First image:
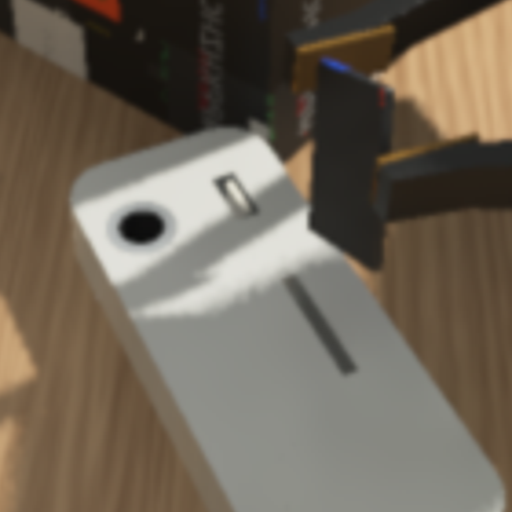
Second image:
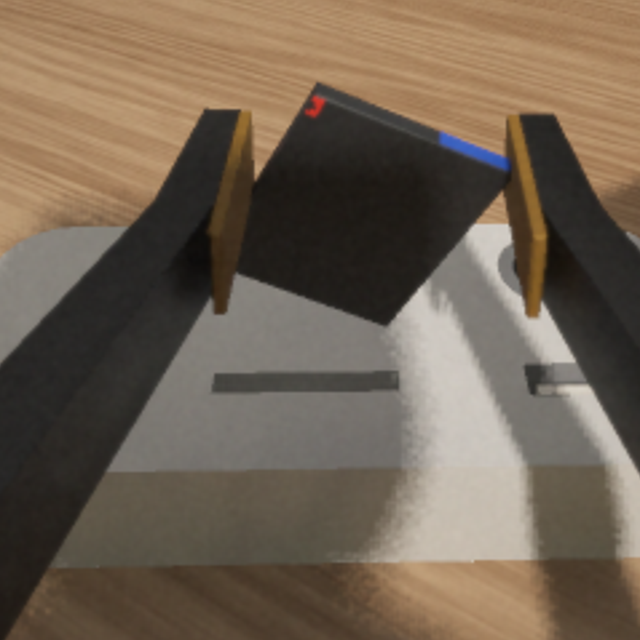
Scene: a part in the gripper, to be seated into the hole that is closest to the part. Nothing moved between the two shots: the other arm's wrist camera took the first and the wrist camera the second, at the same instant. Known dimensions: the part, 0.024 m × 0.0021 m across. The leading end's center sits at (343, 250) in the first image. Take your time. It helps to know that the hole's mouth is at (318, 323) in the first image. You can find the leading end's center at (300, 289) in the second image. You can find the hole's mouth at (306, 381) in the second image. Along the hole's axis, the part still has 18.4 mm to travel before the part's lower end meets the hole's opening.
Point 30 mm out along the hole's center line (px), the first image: (326, 210)
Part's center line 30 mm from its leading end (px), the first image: (354, 84)
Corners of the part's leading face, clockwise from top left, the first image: (306, 230), (317, 229), (382, 272), (371, 273)
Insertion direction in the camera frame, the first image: [-0.01, 0.75, 0.66]
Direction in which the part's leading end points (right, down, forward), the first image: [-0.05, 0.98, 0.21]
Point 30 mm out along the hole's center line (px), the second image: (304, 189)
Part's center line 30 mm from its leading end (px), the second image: (409, 139)
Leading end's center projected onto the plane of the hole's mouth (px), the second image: (301, 406)
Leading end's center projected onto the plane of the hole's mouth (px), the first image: (337, 318)
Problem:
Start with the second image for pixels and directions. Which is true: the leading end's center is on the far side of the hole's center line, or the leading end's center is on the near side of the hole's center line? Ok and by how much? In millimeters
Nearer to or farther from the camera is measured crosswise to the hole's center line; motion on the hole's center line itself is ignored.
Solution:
Near side, 3.7 mm
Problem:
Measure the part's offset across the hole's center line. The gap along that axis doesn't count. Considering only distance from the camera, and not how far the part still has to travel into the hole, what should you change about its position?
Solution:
Move it farther from the camera
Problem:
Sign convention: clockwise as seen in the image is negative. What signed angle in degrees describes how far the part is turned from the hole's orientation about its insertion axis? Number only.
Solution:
-2
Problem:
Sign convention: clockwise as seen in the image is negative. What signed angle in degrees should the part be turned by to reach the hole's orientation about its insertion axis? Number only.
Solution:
2
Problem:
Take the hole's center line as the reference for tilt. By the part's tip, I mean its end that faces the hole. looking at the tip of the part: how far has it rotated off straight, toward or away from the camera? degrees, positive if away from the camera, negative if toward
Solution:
+18°
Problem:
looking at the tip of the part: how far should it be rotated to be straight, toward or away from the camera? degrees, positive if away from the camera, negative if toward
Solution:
-18°
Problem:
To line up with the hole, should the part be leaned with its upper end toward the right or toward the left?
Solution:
Its upper end should be leaned toward the left.
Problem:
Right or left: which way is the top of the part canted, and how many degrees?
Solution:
Right, 24 degrees
